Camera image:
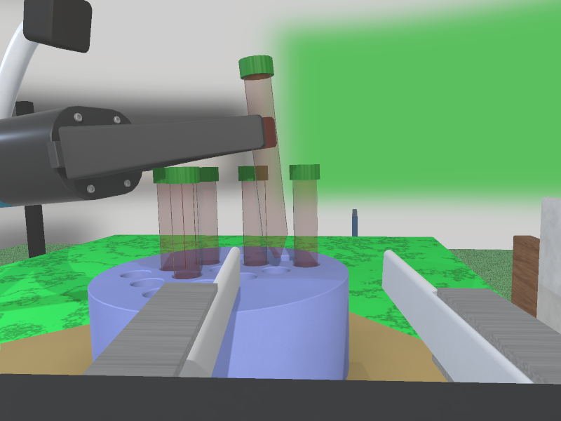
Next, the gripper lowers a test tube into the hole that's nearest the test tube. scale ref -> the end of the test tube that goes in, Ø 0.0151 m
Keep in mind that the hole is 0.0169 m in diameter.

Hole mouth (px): (275, 269)
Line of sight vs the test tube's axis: 75 degrees
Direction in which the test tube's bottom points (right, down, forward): [0.11, 0.98, 0.14]
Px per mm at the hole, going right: 1.7
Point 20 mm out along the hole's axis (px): (275, 237)
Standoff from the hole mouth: 8.2 mm
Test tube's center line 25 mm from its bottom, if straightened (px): (276, 215)
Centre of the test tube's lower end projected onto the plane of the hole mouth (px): (277, 270)
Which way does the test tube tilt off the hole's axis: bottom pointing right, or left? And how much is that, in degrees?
5 degrees right
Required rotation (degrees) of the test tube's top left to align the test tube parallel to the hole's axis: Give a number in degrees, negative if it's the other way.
-5
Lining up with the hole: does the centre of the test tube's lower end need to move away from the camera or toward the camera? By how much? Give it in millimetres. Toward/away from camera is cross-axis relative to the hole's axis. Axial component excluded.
Hard to tell from this view: probably between 4.0 mm toward and 7.0 mm away. A closer look or another angle would help.
